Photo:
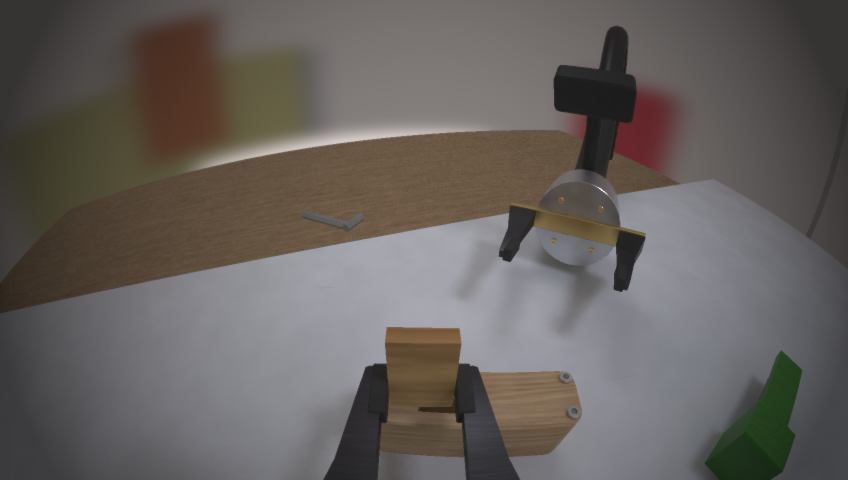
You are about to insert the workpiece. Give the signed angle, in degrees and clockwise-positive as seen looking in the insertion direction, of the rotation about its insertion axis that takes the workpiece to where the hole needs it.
+5°
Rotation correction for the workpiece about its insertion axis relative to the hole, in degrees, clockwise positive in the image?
+5
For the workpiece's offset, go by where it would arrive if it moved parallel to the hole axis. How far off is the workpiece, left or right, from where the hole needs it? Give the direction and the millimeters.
10.6 mm left
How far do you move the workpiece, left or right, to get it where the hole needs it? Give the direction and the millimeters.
10.6 mm right
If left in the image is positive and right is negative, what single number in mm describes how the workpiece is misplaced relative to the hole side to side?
+10.6 mm
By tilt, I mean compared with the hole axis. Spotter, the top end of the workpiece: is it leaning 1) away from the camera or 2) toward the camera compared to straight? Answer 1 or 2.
1
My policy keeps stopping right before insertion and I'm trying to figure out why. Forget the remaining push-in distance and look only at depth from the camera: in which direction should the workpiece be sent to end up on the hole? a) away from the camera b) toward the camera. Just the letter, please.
a
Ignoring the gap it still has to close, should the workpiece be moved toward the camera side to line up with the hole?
No
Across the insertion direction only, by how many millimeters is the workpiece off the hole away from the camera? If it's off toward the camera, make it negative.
-5.5 mm
